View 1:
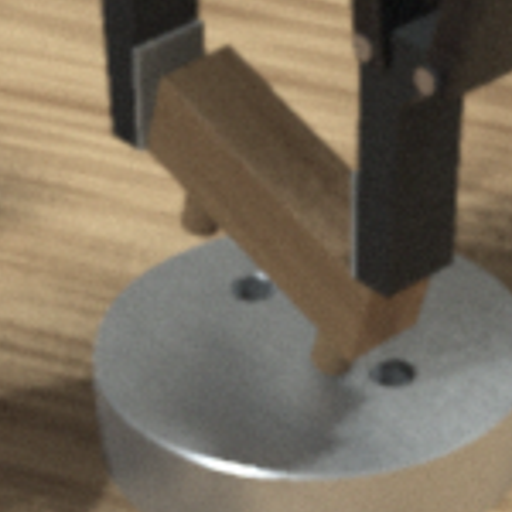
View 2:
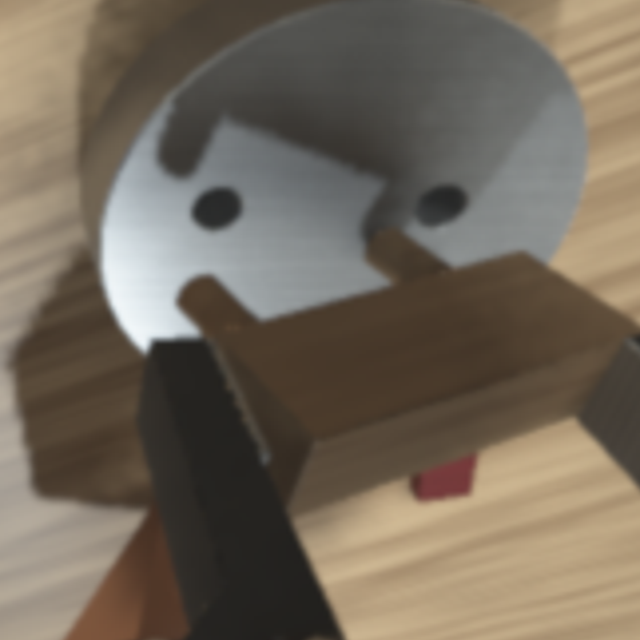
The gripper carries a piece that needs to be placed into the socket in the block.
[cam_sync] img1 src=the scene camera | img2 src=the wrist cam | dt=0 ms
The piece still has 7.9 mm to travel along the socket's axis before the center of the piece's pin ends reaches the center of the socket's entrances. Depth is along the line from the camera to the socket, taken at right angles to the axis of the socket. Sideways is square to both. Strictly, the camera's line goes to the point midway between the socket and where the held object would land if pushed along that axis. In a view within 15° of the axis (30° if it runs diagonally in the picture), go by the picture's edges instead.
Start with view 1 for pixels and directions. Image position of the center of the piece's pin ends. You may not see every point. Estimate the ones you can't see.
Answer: (265, 290)
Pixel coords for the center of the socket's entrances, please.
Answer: (321, 329)
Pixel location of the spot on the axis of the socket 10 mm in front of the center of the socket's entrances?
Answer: (321, 285)
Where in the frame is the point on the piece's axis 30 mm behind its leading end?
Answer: (292, 188)
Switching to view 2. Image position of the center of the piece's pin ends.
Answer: (291, 266)
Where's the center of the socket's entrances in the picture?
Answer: (329, 208)
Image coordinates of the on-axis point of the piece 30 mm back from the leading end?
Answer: (435, 390)
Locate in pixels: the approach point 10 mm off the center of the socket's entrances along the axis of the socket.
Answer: (355, 239)
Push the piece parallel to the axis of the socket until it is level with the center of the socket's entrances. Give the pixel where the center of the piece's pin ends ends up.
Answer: (273, 241)
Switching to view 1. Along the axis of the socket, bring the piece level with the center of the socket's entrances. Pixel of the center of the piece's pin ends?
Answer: (265, 325)
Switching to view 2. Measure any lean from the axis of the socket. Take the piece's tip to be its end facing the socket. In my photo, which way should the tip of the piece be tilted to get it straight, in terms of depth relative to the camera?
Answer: Away from the camera
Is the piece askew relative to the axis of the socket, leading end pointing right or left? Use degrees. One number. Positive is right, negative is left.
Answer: -12
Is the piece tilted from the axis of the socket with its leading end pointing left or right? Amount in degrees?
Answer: left, 12°
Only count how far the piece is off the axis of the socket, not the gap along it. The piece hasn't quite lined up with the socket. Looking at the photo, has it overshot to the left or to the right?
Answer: It has overshot to the left.
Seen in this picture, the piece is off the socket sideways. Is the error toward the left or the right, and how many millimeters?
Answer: Toward the left, 10.8 mm
